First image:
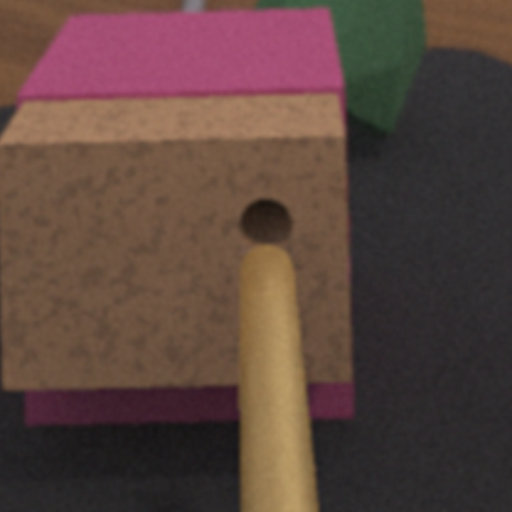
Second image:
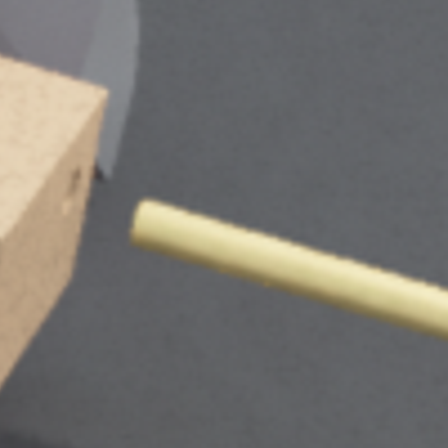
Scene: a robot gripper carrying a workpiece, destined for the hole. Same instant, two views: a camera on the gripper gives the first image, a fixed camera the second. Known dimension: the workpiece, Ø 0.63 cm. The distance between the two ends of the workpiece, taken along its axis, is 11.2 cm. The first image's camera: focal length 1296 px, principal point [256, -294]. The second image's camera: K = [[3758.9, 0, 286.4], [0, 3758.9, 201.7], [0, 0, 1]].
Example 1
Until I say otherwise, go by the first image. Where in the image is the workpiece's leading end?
[266, 272]

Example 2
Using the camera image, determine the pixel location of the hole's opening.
[266, 224]

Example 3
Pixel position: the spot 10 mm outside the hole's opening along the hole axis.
[265, 257]

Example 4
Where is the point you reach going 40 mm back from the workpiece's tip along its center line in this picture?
[277, 466]

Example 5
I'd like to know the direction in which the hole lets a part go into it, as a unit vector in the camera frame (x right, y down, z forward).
[0.01, 0.01, 1.00]

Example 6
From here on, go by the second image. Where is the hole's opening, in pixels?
[71, 191]

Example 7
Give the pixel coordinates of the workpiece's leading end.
[138, 223]

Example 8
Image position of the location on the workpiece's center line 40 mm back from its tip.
[416, 307]

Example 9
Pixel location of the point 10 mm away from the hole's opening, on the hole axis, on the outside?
[140, 212]

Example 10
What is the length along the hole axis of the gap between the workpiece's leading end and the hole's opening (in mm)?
10.0 mm

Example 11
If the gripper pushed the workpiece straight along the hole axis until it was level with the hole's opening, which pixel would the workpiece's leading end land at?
[69, 201]

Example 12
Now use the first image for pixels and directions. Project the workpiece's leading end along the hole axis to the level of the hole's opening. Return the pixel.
[267, 238]

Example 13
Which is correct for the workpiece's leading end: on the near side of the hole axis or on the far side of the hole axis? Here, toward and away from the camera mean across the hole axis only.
far side

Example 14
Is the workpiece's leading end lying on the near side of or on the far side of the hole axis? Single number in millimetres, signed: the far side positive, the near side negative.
1.7

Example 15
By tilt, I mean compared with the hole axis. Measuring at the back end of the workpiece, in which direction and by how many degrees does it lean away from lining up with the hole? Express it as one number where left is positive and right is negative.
-2°

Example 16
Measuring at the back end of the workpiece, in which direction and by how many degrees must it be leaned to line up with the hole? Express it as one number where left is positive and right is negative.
+2°

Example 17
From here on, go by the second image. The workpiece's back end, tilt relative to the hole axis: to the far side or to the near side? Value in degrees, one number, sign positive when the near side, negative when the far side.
-1

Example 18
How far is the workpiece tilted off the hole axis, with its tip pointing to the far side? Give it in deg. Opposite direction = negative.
-1
